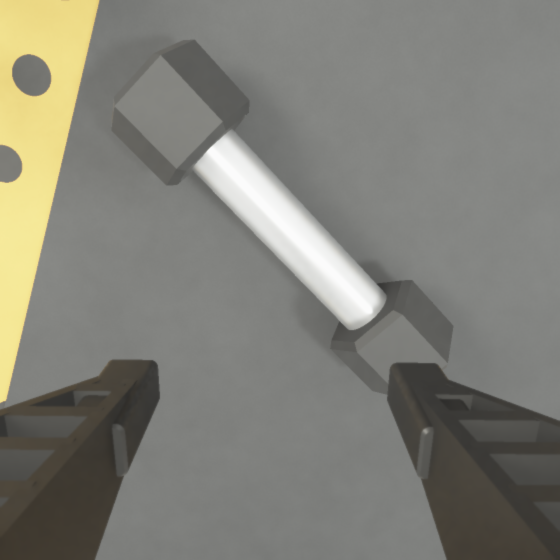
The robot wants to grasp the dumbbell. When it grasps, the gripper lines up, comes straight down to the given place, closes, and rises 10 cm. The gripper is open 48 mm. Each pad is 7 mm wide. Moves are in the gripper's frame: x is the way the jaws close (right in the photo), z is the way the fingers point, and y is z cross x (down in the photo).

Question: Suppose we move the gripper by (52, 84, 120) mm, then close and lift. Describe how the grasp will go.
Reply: The fingers miss it, and close on air.

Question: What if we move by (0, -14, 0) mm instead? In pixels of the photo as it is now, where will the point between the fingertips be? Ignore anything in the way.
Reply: (274, 318)

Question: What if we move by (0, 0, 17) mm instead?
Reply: (274, 346)

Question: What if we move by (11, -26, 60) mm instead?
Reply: (310, 213)
